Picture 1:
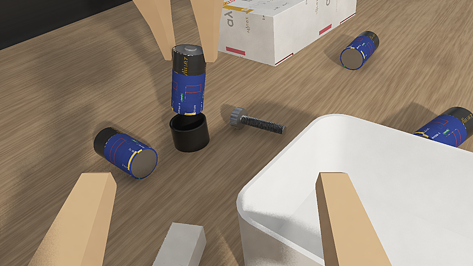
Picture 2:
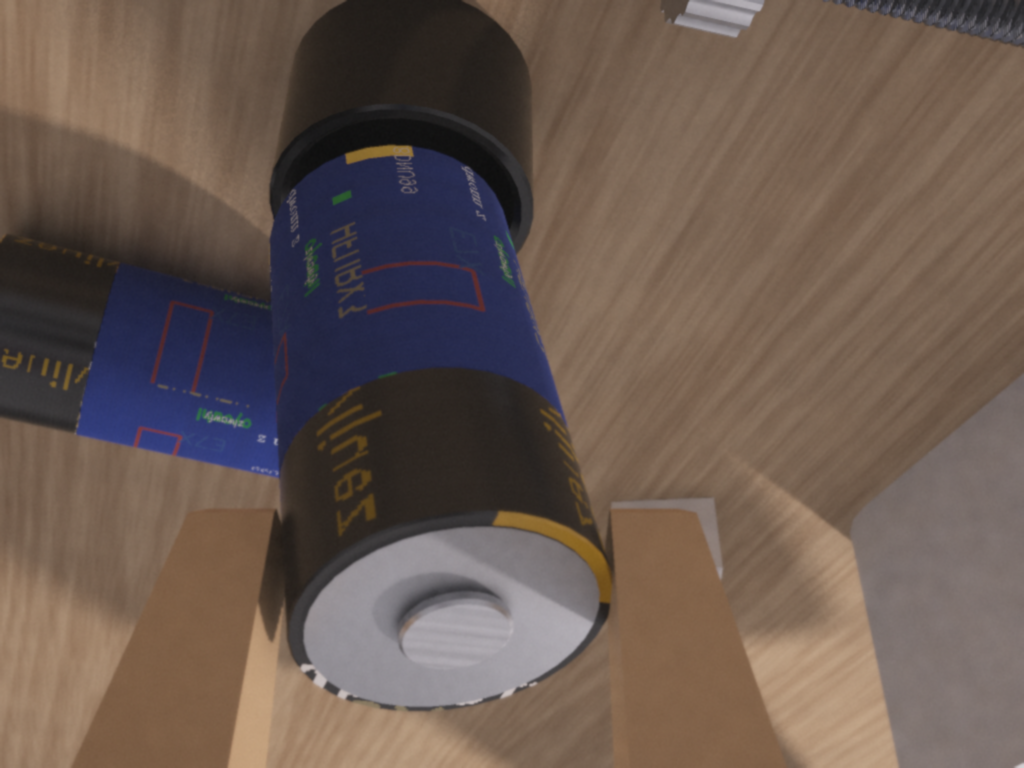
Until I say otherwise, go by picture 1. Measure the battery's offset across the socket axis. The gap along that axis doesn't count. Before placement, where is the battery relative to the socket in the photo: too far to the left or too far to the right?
It's too far to the right.

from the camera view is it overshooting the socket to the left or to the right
to the right

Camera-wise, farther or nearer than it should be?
Farther

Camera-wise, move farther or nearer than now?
Nearer

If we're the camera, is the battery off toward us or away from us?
away from us

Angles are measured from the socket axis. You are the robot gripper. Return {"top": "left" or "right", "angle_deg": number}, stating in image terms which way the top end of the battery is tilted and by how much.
{"top": "right", "angle_deg": 13}

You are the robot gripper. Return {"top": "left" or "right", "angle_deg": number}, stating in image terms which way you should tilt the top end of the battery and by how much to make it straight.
{"top": "left", "angle_deg": 13}

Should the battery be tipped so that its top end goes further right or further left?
left

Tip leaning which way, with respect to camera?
Toward the camera.

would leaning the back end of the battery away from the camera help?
no
